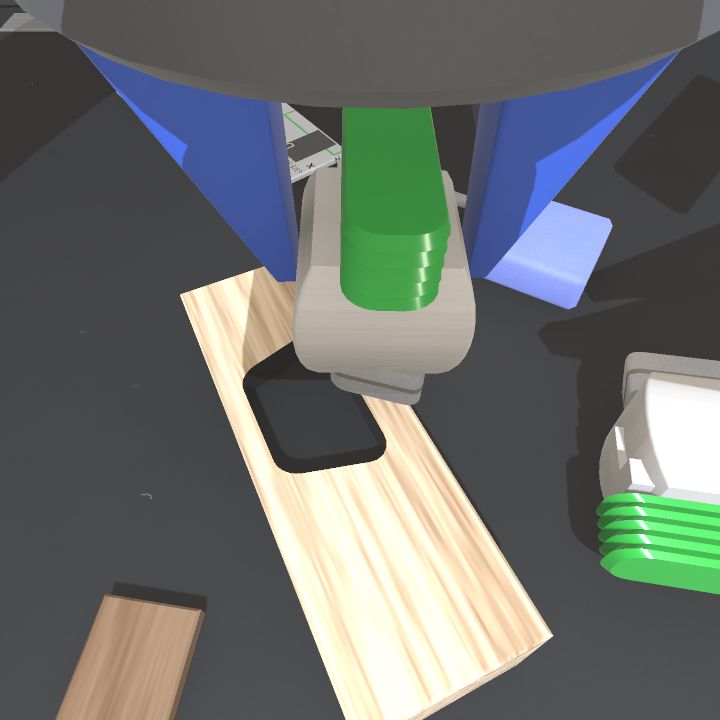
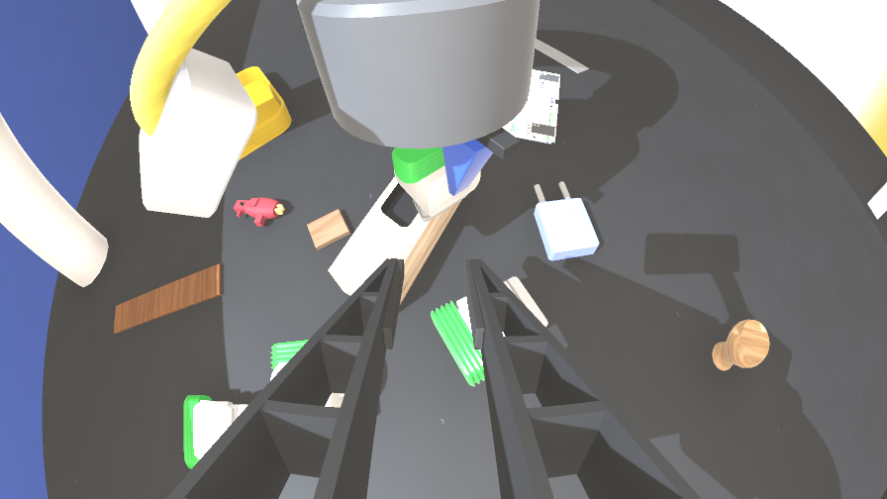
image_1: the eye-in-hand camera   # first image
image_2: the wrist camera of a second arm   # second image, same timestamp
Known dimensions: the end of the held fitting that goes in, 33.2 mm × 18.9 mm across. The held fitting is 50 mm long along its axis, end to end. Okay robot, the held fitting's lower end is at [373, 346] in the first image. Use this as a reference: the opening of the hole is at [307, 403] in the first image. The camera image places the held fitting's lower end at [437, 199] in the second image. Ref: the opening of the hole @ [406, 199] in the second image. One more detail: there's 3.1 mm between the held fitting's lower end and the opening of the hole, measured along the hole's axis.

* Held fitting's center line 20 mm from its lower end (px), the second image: [437, 177]
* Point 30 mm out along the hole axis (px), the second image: [398, 165]
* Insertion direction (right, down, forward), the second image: [0.06, 0.49, 0.87]
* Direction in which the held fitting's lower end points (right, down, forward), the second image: [0.00, 0.47, 0.88]
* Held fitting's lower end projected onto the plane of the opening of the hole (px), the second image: [437, 202]
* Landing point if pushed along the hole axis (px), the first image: [373, 354]
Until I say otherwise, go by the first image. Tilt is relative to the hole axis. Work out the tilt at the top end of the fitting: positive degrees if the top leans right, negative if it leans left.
+3°
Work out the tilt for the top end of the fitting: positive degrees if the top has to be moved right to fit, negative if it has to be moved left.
-3°
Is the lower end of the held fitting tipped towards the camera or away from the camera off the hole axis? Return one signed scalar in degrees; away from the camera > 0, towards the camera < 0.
-1
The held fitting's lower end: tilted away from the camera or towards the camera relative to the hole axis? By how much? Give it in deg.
1 degree towards
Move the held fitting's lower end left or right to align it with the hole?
Left
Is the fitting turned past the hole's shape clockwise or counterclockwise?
clockwise
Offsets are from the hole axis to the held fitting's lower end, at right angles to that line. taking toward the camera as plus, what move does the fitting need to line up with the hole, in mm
+11.9 mm
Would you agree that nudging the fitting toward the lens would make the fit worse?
No
